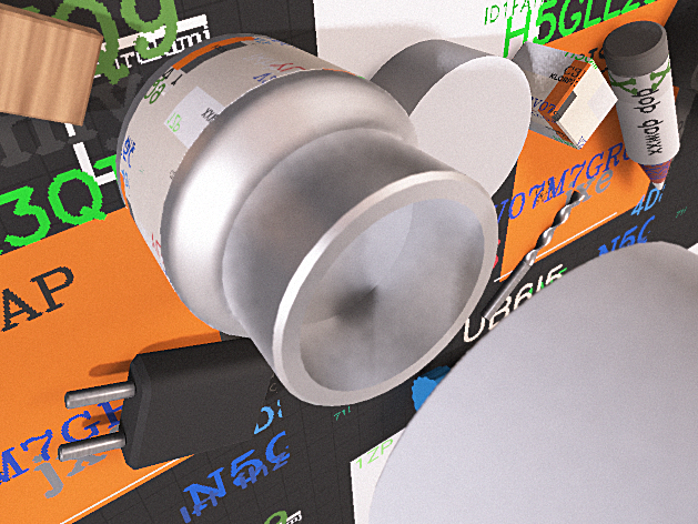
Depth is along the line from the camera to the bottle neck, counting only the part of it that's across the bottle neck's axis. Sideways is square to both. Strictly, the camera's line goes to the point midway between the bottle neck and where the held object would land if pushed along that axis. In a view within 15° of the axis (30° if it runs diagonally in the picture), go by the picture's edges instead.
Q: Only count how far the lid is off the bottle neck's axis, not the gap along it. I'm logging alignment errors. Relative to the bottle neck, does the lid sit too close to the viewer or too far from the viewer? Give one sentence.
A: It sits too close to the viewer.
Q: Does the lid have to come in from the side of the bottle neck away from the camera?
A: No
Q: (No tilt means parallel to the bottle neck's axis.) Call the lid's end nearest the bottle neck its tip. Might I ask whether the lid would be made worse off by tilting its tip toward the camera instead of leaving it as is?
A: No
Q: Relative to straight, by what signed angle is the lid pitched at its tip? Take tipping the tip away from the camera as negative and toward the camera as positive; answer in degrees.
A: -2°
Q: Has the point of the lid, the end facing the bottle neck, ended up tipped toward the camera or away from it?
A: Away from it
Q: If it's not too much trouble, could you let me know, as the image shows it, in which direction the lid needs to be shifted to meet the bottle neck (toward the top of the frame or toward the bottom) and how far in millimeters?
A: Toward the bottom of the frame, 1 mm
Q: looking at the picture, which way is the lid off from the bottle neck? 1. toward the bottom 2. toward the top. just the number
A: 2
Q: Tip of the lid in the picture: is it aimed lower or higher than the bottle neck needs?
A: higher
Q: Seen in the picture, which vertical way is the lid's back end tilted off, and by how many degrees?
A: Down, 2°
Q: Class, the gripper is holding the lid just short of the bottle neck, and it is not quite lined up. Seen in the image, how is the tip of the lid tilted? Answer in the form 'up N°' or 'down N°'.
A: up 2°
